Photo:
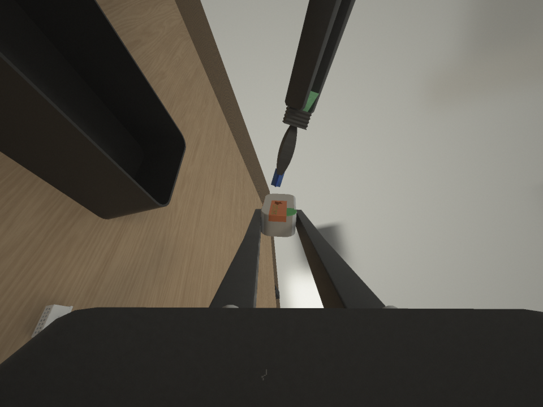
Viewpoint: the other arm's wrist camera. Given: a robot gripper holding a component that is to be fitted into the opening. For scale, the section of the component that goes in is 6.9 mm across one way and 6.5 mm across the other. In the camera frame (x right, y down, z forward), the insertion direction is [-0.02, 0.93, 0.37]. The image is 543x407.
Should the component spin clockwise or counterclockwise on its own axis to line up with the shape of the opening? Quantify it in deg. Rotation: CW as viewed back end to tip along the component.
Unclear from this view: somewhere between 36° clockwise and 13° counterclockwise. I'd look again from closer, or from another side.
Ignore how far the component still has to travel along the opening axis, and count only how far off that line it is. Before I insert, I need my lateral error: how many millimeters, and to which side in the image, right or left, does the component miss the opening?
2.1 mm, left
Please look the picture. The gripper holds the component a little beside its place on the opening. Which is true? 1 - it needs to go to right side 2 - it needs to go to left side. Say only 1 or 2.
1
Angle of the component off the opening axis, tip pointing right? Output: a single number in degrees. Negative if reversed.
-15
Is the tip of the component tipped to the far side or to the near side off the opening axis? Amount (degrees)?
2° to the far side
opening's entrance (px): [277, 202]
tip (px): [275, 185]
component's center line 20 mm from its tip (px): [283, 158]
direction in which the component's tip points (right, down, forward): [-0.28, 0.88, 0.39]
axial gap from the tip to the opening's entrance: 13.5 mm
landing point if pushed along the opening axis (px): [274, 202]
